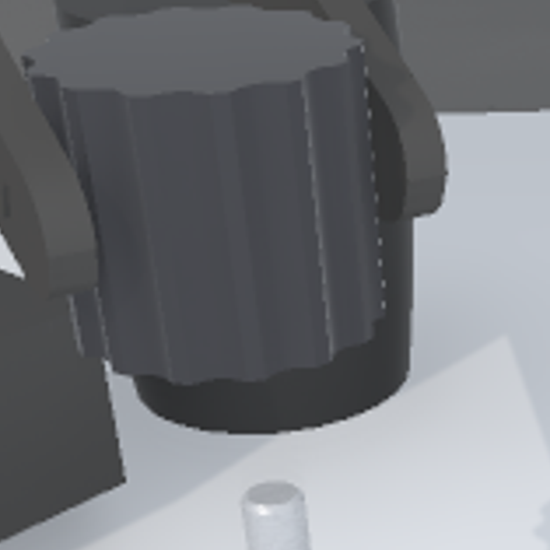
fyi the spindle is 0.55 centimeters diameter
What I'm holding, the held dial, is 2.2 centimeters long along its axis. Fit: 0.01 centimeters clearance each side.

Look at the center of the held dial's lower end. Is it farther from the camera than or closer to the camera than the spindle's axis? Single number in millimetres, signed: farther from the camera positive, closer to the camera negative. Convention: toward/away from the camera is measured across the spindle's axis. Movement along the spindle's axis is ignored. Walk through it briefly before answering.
Leading end at (231, 319), spindle at (271, 493)
Gap along the axis ≈ 13.8 mm
Pushed straight on, it lands at (251, 466)
Its miss has a component of 28.4 px farther from the camera
Scale that way ≈ 5.32 px/mm
Offset = 28.4 / 5.32 = 5.3 mm
Answer: 5.3
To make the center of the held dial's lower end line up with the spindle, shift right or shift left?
Right
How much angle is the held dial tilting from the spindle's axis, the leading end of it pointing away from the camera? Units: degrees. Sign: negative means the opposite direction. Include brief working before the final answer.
If it were straight, the held dial would be seen about 68° from end-on
It's seen about 68° from end-on
Its tail end leans 68 - 68 = 0°
Answer: 0
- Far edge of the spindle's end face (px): (270, 481)
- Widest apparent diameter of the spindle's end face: 52 px
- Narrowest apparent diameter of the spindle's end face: 24 px
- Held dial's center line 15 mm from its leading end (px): (206, 140)
